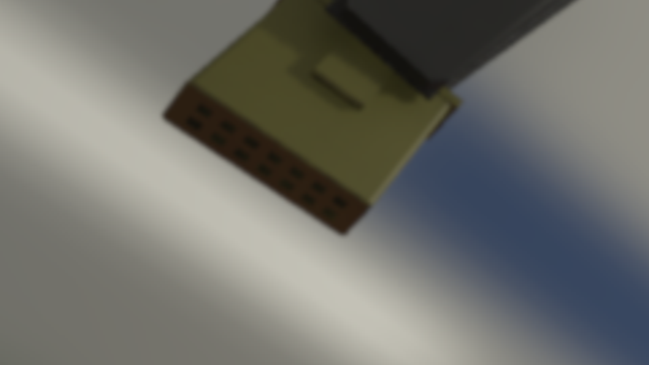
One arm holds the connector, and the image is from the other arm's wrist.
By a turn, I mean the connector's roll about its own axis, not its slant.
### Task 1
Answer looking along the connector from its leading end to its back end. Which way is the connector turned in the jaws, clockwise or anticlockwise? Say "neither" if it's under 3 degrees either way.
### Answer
Anticlockwise

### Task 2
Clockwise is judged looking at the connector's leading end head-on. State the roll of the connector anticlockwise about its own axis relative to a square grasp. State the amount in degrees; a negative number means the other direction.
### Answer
5

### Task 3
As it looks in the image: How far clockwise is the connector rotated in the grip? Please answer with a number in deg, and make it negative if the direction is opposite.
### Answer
-5
